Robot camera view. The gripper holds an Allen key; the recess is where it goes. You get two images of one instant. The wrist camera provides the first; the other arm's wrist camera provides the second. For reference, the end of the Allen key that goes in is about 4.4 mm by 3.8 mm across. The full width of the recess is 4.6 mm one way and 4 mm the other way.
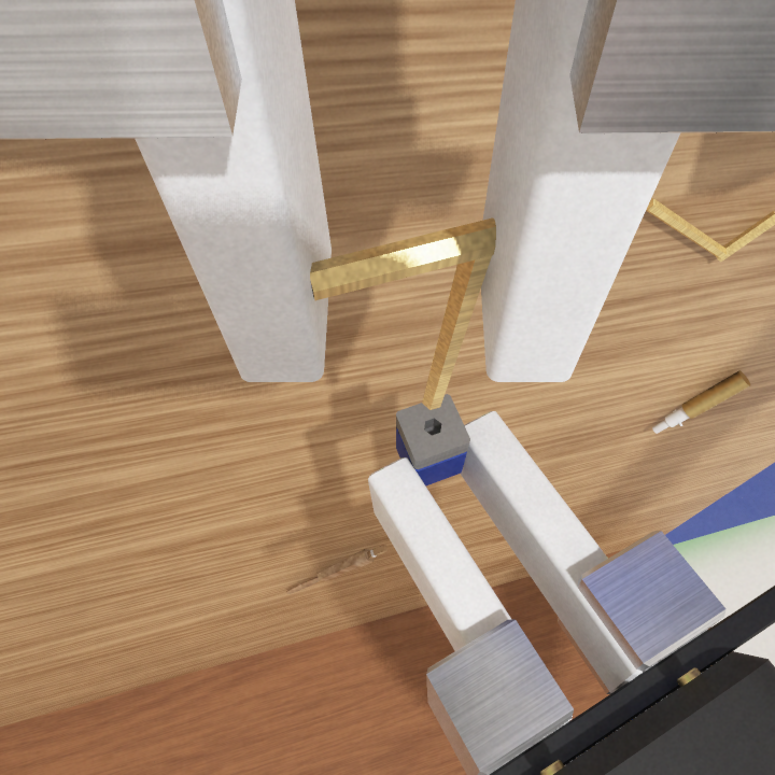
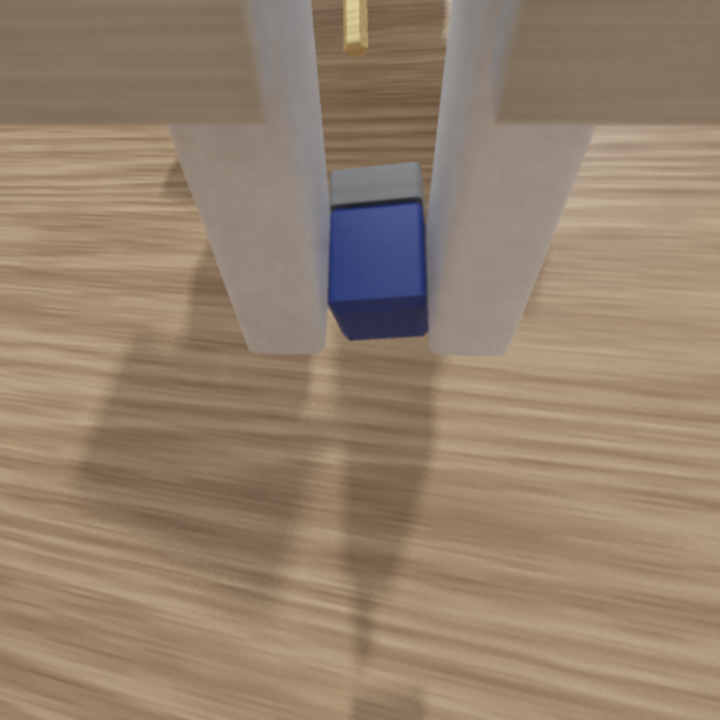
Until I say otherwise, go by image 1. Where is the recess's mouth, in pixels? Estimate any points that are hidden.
[432, 426]

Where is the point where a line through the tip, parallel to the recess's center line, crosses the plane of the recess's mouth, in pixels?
[426, 446]

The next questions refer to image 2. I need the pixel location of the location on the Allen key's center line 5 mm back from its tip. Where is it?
[355, 25]

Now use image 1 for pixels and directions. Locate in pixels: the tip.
[432, 400]

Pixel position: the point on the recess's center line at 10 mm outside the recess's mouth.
[435, 410]

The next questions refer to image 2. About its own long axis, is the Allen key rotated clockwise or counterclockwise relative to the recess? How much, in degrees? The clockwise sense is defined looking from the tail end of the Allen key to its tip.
Clockwise, 4 deg

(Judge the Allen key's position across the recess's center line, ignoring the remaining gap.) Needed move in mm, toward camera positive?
-3.7 mm

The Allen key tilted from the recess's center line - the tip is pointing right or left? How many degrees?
Right, 1 deg

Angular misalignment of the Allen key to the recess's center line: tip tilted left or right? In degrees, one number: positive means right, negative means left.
1

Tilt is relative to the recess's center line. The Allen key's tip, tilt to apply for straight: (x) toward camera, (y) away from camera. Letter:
x

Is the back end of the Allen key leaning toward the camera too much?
Yes

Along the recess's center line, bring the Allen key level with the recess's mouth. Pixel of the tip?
[355, 178]

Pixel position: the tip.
[355, 50]

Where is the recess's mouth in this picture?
[379, 191]

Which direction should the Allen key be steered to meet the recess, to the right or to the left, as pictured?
It should be steered to the right.

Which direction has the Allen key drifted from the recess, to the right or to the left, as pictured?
It has drifted to the left.

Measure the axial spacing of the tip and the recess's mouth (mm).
26.4 mm

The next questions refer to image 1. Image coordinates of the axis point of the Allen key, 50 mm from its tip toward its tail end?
[467, 281]

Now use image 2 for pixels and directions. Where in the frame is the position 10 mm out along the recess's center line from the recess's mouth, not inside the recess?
[379, 141]
